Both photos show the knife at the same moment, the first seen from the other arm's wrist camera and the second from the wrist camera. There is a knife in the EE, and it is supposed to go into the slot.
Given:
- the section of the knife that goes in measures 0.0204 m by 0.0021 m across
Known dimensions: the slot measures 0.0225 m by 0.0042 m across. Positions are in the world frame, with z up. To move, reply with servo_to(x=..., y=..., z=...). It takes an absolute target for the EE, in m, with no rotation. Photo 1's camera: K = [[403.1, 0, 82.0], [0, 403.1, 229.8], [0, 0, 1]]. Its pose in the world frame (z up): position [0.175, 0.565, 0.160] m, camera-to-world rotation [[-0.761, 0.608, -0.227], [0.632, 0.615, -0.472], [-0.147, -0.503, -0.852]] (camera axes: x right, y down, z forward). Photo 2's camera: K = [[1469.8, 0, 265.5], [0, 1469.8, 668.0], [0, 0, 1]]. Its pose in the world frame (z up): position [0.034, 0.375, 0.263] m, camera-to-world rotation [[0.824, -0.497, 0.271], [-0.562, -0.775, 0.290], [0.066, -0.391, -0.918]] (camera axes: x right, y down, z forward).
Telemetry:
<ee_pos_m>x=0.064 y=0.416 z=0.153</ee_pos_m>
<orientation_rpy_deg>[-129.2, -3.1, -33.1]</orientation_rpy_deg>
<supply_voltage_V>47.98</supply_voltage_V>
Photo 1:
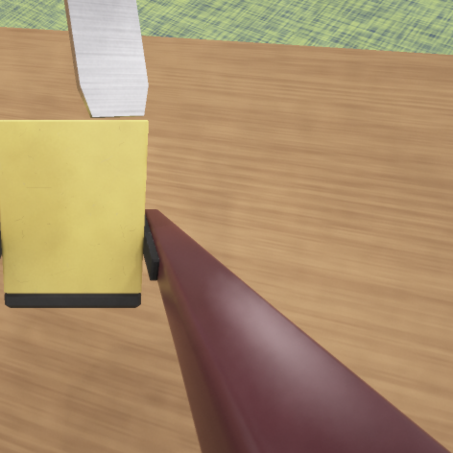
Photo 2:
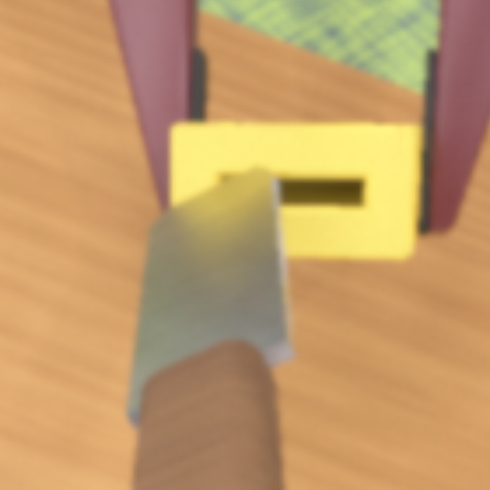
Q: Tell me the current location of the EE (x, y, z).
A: x=0.064 y=0.416 z=0.153
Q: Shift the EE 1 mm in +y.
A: servo_to(x=0.064, y=0.417, z=0.153)
